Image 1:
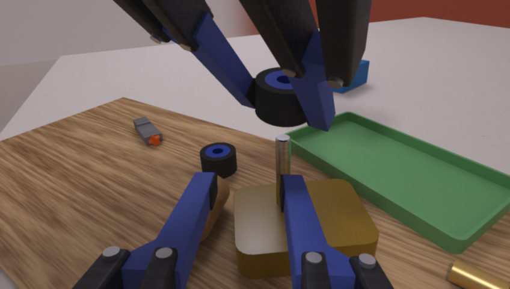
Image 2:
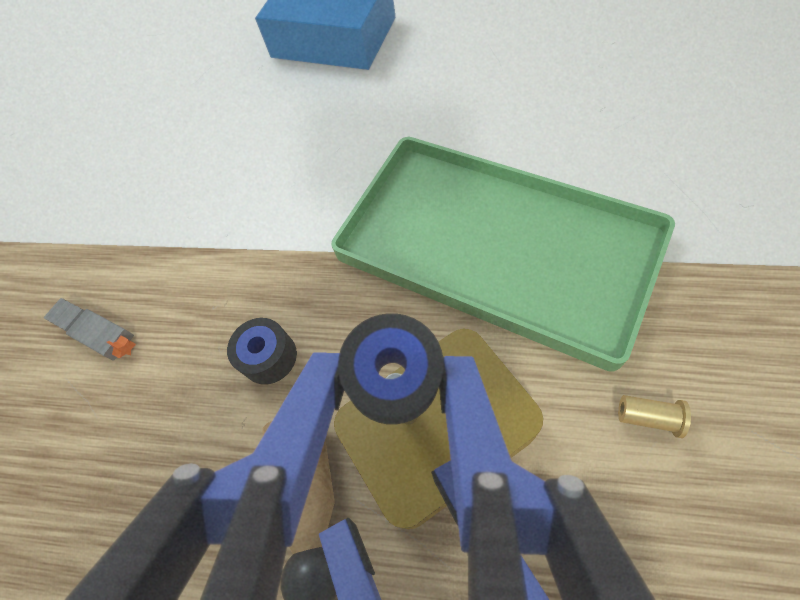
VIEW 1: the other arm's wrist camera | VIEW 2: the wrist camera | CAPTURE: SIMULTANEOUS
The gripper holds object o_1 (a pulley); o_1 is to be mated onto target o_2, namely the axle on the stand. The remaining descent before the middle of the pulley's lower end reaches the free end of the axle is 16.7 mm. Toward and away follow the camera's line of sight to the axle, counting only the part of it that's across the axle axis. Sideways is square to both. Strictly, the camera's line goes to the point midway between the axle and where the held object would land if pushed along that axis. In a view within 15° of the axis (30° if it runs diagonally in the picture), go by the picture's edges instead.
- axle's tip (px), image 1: [283, 137]
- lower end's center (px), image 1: [283, 112]
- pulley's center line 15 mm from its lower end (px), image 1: [285, 86]
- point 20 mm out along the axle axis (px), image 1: [283, 104]
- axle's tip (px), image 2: [394, 384]
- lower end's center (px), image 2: [392, 377]
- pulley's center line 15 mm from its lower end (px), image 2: [391, 366]
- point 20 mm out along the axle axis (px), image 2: [386, 365]
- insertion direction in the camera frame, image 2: [0.11, 0.44, 0.89]
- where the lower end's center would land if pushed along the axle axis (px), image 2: [399, 391]
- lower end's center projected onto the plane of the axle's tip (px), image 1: [283, 140]

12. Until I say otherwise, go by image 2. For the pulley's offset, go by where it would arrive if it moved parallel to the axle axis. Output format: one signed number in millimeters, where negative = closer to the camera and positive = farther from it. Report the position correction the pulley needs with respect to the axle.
3.2

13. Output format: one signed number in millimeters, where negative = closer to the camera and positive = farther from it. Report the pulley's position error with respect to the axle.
-3.2

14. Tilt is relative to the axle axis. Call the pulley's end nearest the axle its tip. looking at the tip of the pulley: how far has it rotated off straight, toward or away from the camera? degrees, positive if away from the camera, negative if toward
+8°

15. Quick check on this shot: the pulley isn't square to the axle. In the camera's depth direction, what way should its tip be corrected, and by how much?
Toward the camera, 8°

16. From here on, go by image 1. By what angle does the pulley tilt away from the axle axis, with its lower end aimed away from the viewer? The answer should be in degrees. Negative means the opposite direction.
+8

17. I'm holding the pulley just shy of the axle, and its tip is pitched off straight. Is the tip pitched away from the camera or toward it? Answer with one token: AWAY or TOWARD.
AWAY
